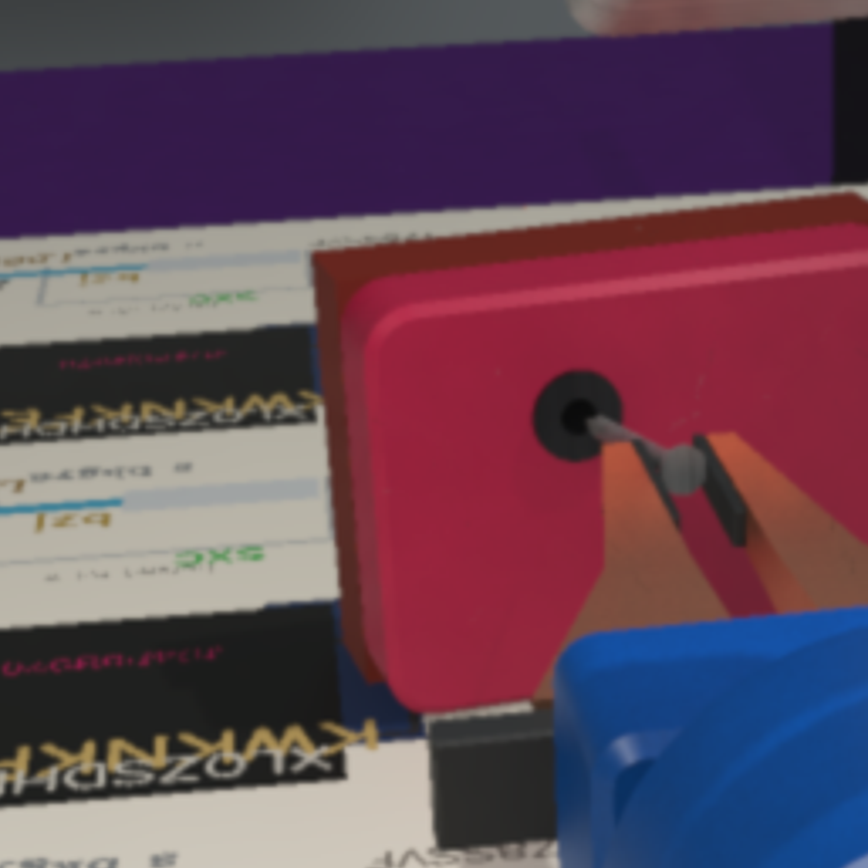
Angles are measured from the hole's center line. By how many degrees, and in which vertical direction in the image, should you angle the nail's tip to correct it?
5° up
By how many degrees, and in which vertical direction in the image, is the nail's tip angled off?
5° down
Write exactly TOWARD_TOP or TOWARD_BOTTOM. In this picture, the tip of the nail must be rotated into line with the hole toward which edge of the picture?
TOWARD_TOP
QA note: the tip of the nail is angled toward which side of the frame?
Left
